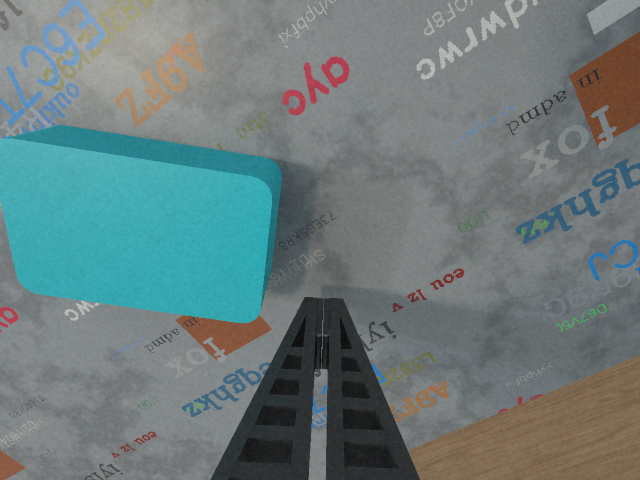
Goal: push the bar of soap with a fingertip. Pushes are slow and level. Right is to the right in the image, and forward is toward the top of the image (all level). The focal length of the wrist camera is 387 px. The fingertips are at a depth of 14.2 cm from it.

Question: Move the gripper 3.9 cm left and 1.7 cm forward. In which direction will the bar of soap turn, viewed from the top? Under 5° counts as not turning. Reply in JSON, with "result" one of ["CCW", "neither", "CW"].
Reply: {"result": "CW"}
